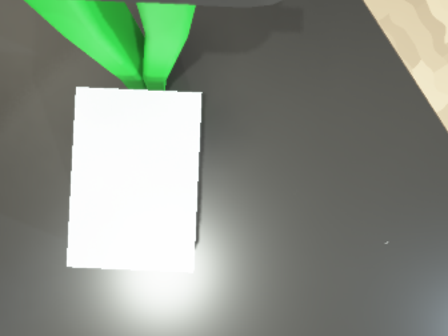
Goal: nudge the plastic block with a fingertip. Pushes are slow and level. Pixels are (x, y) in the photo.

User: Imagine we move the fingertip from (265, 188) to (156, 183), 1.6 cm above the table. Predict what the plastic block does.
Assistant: It slides along with almost no turn.
